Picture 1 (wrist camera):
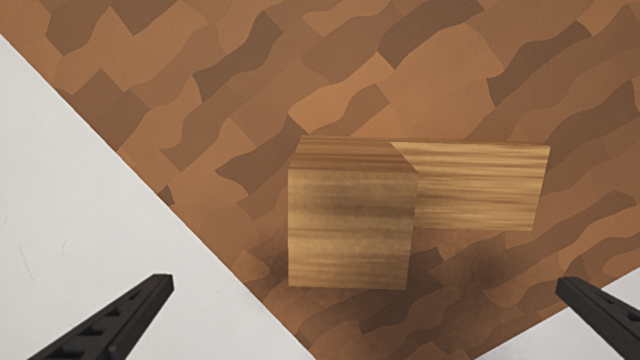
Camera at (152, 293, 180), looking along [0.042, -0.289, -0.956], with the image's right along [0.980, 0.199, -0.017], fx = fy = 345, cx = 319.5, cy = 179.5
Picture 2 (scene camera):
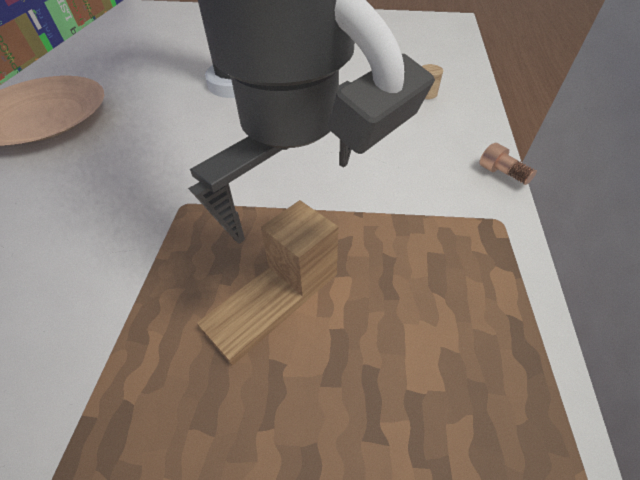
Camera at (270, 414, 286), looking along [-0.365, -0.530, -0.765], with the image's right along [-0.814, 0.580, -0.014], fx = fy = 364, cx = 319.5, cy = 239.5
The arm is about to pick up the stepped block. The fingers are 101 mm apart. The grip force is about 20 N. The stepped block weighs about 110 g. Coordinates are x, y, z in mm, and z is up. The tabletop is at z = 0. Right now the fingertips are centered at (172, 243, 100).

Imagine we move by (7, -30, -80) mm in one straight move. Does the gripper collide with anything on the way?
No.

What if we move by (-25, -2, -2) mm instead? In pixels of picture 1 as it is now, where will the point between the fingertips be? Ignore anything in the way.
(268, 267)

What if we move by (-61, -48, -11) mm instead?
(145, 354)

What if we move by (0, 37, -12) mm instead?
(391, 141)

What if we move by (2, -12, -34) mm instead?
(350, 258)
